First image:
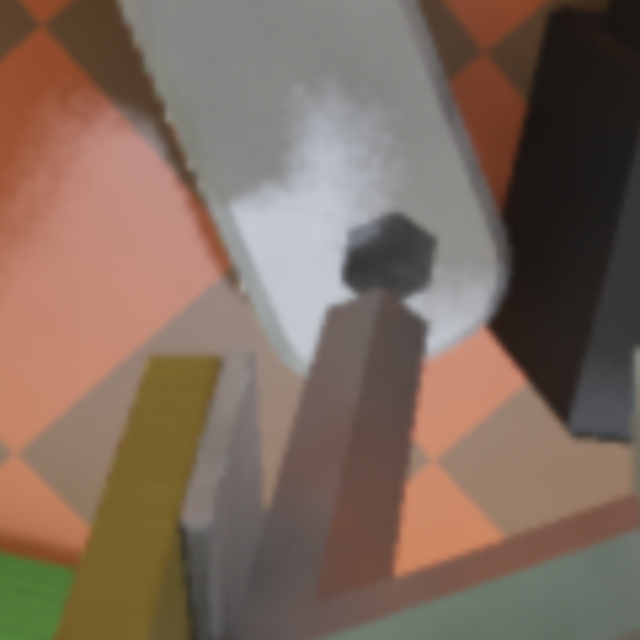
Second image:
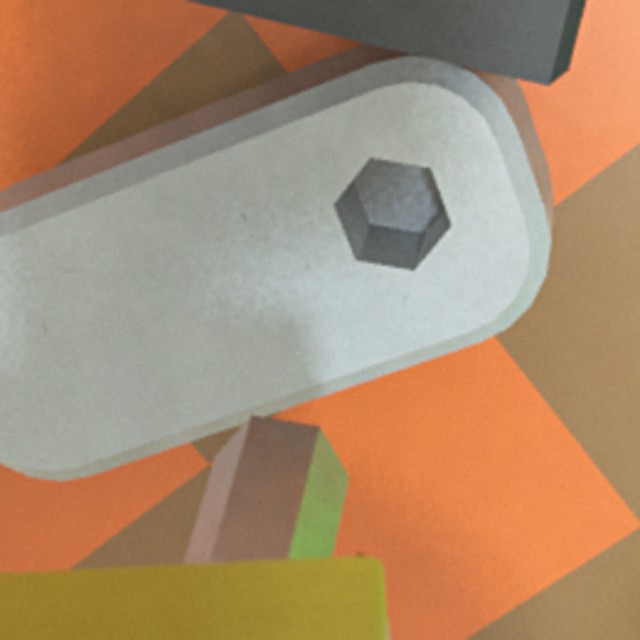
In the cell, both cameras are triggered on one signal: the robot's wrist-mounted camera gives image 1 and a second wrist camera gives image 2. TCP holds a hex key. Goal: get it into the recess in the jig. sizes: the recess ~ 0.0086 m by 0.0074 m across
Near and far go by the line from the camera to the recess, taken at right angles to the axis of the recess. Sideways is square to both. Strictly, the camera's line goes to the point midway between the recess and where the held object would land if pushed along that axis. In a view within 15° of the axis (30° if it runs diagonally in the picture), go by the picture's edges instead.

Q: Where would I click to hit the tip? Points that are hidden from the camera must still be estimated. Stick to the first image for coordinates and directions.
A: (374, 340)
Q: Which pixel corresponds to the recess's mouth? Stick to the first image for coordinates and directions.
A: (388, 260)
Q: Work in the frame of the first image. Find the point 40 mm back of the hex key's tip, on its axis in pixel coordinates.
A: (319, 600)
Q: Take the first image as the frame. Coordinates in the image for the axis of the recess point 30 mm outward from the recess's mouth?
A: (490, 398)
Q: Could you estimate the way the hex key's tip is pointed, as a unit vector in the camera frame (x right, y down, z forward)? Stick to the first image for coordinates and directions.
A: [0.00, -0.29, 0.96]
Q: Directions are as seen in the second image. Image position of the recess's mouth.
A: (392, 215)
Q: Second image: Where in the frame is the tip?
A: (284, 460)
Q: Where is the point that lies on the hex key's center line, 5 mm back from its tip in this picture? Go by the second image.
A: (269, 516)
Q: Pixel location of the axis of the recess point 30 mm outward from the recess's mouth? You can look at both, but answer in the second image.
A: (339, 360)
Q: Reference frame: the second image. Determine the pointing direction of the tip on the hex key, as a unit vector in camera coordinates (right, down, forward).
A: [0.13, -0.73, 0.67]
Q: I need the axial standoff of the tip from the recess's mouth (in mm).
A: 27.2 mm
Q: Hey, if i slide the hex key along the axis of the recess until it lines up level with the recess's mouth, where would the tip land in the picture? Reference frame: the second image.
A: (341, 314)
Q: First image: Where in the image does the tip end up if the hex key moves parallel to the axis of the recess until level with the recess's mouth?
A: (297, 221)
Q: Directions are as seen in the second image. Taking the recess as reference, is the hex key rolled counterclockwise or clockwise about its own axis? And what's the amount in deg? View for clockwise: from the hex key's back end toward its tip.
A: Counterclockwise, 0.9 deg
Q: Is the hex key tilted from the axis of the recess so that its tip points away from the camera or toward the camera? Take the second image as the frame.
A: Toward
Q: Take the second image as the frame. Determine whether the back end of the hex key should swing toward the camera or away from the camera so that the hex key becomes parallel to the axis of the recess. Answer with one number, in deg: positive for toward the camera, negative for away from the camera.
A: 16.3
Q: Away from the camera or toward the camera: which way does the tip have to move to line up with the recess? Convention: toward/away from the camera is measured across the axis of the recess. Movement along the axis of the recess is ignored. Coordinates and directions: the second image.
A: Toward
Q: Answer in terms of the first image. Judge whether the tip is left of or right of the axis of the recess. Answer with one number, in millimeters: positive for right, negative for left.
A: -7.3
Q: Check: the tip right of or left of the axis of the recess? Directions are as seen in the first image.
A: Left
